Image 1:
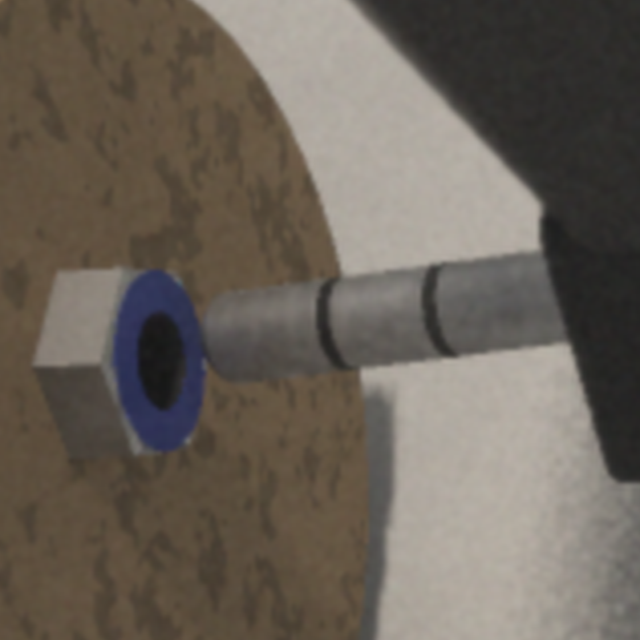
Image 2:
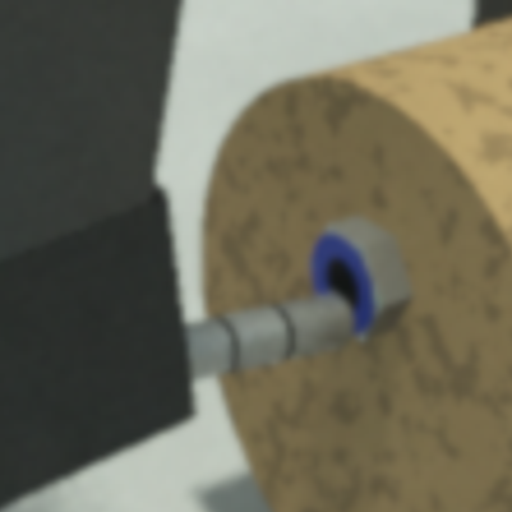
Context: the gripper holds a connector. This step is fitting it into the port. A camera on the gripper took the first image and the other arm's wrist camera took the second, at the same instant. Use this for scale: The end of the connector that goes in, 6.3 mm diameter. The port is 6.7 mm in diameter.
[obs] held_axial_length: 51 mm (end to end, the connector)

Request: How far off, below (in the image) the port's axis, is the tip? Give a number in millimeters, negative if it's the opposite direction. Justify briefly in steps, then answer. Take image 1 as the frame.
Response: Tip at x=218, y=340, port at x=161, y=360
Gap along the axis ≈ 2.2 mm
Pushed straight in, it lands at x=187, y=342
Its miss has a component of 17.4 px toward the top of the picture
Scale that way ≈ 14.81 px/mm
Offset = 17.4 / 14.81 = 1.2 mm
Answer: -1.2
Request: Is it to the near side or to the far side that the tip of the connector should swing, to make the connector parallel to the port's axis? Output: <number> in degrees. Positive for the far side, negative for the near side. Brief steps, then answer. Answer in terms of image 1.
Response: Tip at x=218, y=340
20 mm back along its center line: x=492, y=304
If it were straight, that would be at x=505, y=324
The difference has a component of 8.9 px to the near side
At about 4.43 px/mm, that's 8.9 / 4.43 = 2.0 mm
Its rear end leans asin(2.0 / 20) = 6° that way, so its tip points to the far side
Answer: -6
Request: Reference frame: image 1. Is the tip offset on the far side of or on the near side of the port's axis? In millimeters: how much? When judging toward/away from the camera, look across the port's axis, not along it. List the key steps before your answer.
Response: Image 1: tip at x=218, y=340, port at x=161, y=360
Image 2: tip at x=342, y=319, port at x=342, y=284
Let g be the gap along the axis, d the offset away from image 1's camera, and s the offset downward in image 1
s ≈ -1.2 mm
In image 1 it looks 3.7 mm out along the axis: 0.89 g + 0.46 d = 3.7
In image 2 it looks 3.8 mm across the axis (down is positive): 1.0 d - 0.03 s = 3.8
Solving: g = 2.2 mm, d = 3.8 mm
Answer: Far side, 3.8 mm
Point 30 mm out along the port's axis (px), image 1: x=607, y=337
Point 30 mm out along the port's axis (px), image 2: x=119, y=358
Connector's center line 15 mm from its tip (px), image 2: x=234, y=342
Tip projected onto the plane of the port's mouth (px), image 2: x=357, y=314
